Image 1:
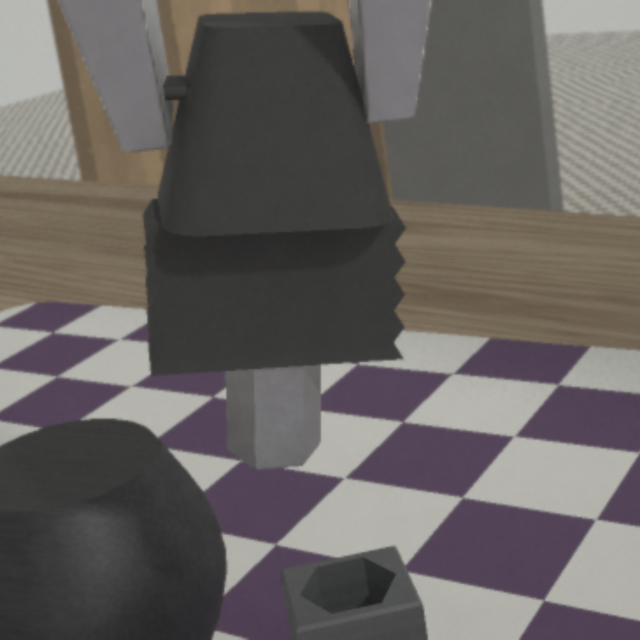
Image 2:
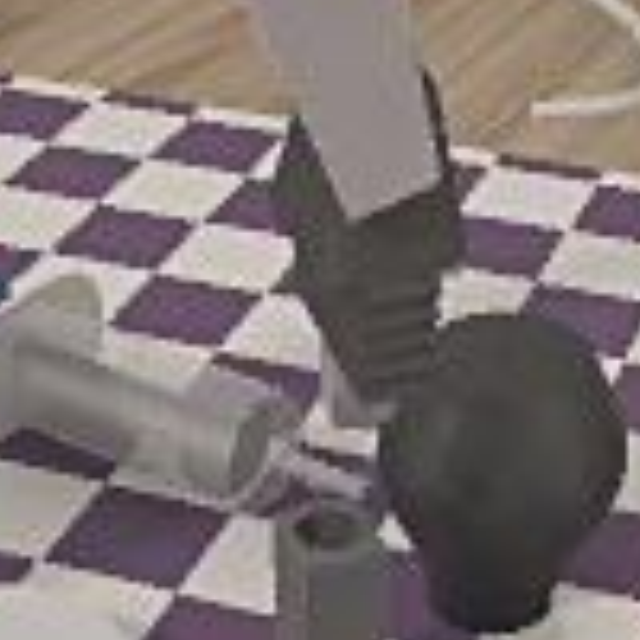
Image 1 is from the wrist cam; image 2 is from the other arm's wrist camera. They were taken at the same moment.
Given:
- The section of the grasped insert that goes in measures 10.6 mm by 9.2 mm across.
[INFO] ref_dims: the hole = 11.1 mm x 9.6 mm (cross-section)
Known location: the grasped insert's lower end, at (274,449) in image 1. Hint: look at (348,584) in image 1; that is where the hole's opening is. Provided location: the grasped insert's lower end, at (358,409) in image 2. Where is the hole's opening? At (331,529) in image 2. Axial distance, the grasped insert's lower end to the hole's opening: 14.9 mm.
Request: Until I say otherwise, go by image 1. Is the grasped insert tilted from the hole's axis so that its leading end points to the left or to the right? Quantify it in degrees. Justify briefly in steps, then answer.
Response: Leading end at (274,449)
30 mm back along its center line: (271,191)
If it were straight, that would be at (232,193)
The difference has a component of 38.7 px to the right
At about 9.34 px/mm, that's 38.7 / 9.34 = 4.1 mm
Its top leans asin(4.1 / 30) = 8° that way, so its leading end points to the left
Answer: Left, 8 degrees
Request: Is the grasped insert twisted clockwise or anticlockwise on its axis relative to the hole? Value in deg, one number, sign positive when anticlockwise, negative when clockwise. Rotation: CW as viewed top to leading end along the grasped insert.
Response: 0
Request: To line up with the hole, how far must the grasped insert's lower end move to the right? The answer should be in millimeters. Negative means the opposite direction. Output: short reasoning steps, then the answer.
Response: Leading end at (274,449), hole at (348,584)
Gap along the axis ≈ 14.9 mm
Pushed straight in, it lands at (293,567)
Its miss has a component of 51.0 px to the left
Scale that way ≈ 8.82 px/mm
Offset = 51.0 / 8.82 = 5.8 mm
Answer: 5.8
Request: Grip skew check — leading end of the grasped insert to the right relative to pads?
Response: No
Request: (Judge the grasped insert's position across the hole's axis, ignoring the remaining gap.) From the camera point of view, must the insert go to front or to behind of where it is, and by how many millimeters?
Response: To front, 5.3 mm
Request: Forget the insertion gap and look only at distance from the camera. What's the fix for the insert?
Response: Move it toward the camera.
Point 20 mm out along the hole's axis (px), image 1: (322,419)
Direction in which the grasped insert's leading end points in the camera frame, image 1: [0.01, 0.97, 0.24]
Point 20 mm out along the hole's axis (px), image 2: (332,402)
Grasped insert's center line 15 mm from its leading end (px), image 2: (362,316)
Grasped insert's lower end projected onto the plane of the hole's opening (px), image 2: (356,501)
